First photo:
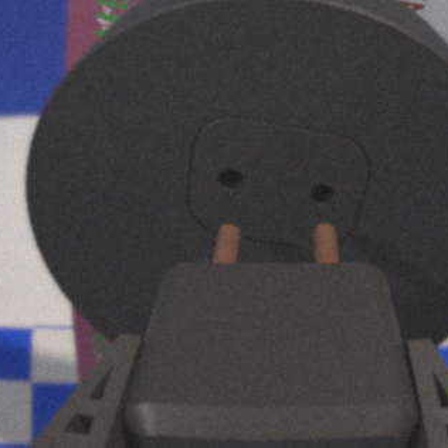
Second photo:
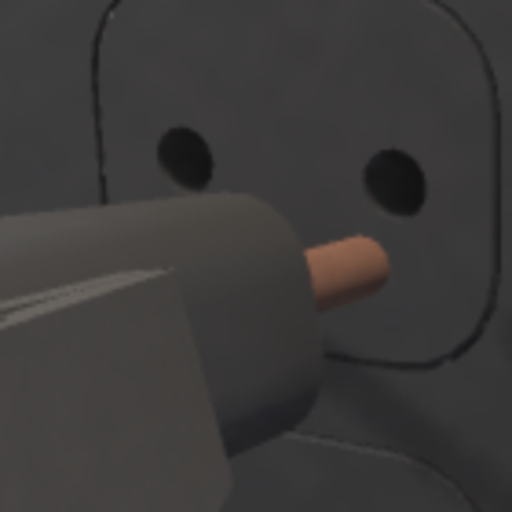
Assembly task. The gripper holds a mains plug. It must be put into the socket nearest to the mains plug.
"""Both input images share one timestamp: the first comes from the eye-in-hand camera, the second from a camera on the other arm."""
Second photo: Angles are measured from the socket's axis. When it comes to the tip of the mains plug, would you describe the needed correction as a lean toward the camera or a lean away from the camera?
Toward
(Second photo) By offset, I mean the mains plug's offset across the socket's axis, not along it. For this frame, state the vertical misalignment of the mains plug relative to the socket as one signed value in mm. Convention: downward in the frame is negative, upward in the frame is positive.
-6.2 mm
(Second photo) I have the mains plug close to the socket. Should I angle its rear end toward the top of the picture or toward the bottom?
Bottom
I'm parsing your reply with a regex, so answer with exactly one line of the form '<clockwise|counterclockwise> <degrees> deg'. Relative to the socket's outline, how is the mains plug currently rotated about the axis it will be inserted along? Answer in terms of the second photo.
counterclockwise 11.1 deg
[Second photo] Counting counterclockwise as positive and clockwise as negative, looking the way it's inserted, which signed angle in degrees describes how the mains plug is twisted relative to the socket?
11.1°
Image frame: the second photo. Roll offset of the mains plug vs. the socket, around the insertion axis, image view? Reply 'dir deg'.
ccw 11.1
